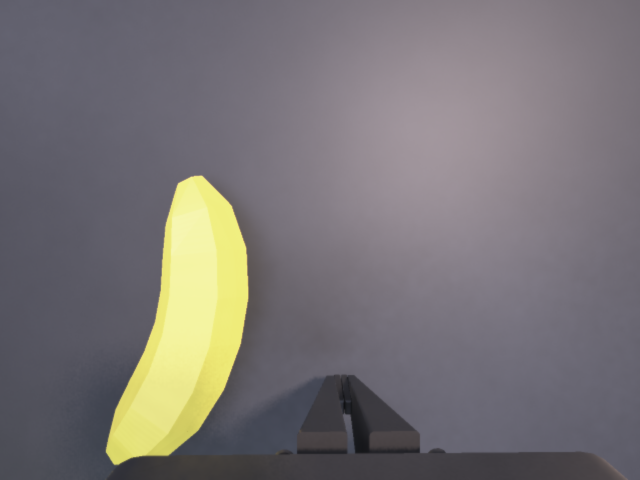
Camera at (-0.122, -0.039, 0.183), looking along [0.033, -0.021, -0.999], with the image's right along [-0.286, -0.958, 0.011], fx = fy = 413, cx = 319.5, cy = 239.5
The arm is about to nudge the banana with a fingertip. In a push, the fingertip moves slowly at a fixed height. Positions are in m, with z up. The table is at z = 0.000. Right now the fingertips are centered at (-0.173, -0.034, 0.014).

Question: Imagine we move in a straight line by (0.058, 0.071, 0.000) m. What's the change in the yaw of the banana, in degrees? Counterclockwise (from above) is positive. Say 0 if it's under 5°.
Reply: 42
